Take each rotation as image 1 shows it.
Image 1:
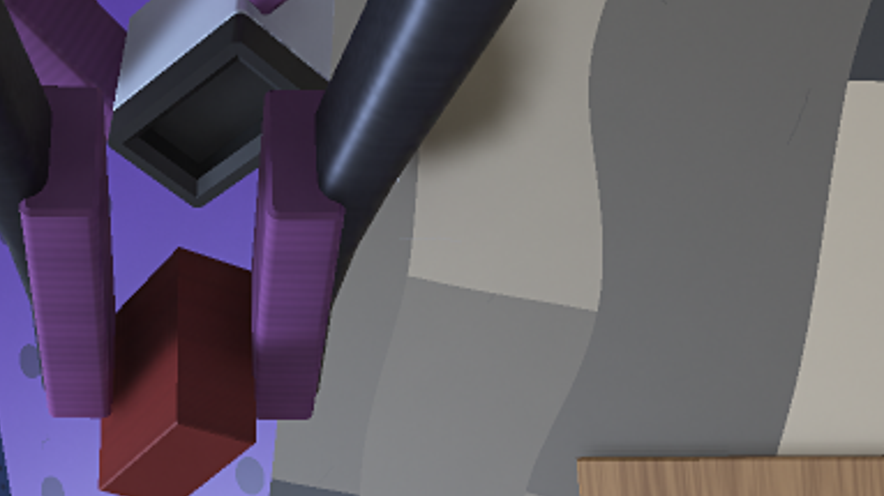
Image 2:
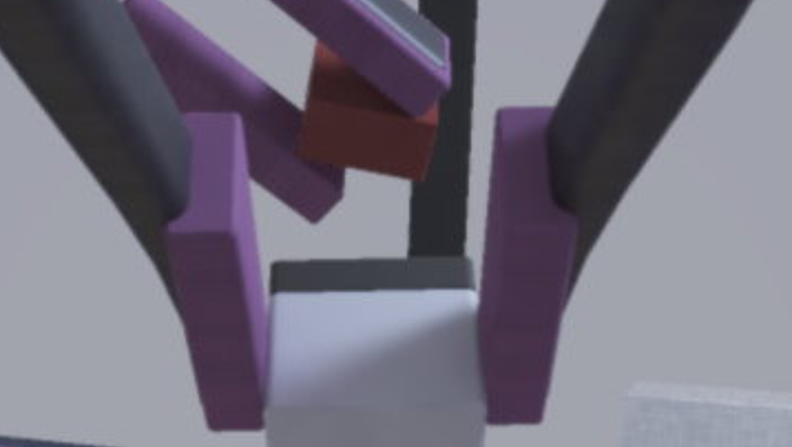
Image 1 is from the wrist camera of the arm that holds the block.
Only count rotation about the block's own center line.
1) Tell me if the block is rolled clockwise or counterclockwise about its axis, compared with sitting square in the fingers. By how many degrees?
Clockwise, 29°
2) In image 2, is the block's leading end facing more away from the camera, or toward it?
Toward
